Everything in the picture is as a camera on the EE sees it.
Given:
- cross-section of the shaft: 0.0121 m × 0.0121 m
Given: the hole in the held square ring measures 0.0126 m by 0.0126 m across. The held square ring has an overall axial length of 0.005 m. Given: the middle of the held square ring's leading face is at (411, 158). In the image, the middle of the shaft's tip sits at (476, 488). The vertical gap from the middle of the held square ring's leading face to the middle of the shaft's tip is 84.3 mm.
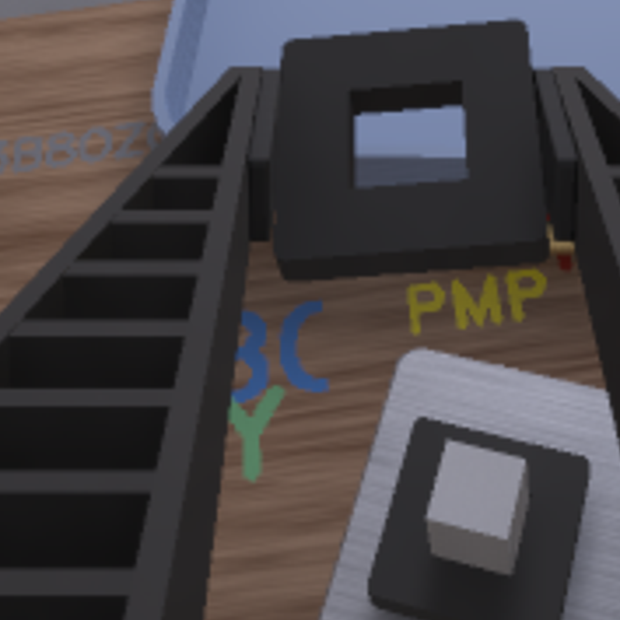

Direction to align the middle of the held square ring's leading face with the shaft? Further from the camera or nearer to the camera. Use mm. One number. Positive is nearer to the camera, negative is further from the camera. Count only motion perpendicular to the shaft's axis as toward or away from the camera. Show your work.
Leading end at (411, 158), shaft at (476, 488)
Gap along the axis ≈ 84.3 mm
Pushed straight on, it lands at (458, 503)
Its miss has a component of 12.4 px nearer to the camera
Scale that way ≈ 6.81 px/mm
Offset = 12.4 / 6.81 = 1.8 mm
Final answer: -1.8
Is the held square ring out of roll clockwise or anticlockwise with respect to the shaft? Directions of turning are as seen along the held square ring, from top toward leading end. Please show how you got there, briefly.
Across its leading end, its midline runs from (285, 168) to (539, 147)
Matched to the shaft, that would run from (291, 136) to (537, 180)
So it's rolled about 17° anticlockwise
Final answer: Anticlockwise
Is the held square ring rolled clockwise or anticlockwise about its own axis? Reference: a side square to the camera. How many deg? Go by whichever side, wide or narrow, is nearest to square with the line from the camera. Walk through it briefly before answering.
Across its leading end, its midline runs from (285, 168) to (539, 147)
Square to the camera, that would run from (285, 184) to (536, 131)
So it's rolled about 9° clockwise
Final answer: Clockwise, 9°
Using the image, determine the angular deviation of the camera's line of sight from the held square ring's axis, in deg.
34°
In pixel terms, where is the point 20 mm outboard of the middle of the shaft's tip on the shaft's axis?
(468, 422)
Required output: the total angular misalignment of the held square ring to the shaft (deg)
3°
